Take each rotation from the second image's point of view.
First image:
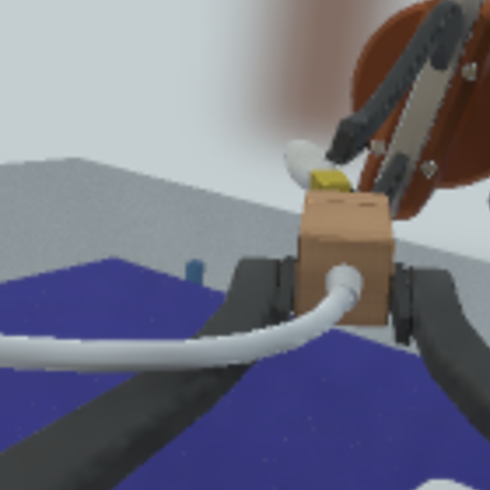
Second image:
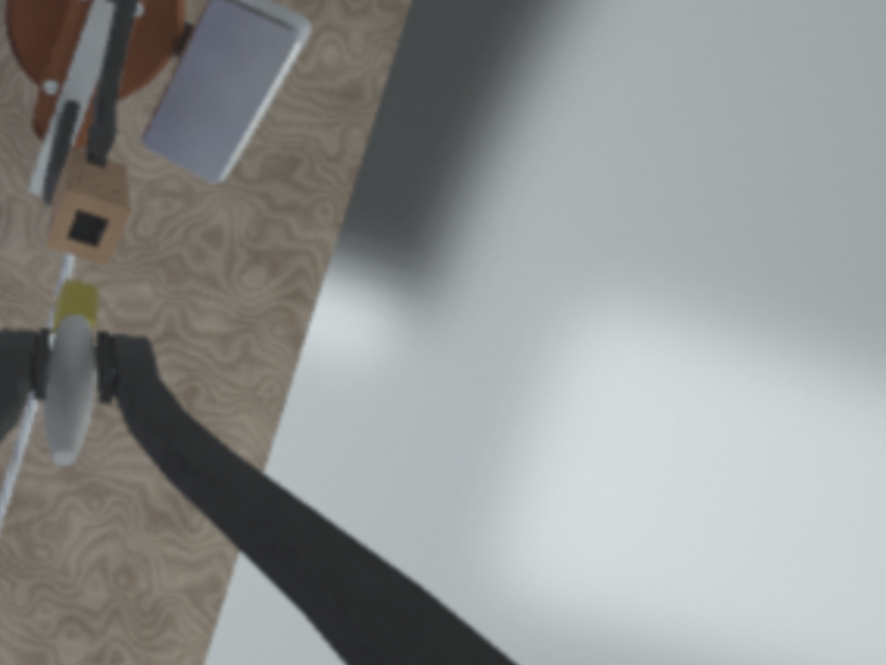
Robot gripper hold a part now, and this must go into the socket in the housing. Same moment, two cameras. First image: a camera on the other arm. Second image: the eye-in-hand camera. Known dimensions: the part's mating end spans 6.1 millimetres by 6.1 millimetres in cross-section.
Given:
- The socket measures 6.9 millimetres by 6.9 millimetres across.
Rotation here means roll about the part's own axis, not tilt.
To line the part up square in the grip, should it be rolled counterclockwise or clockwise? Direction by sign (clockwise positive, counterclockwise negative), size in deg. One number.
-15

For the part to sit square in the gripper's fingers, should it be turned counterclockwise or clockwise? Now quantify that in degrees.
15° counterclockwise

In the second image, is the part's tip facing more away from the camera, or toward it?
away
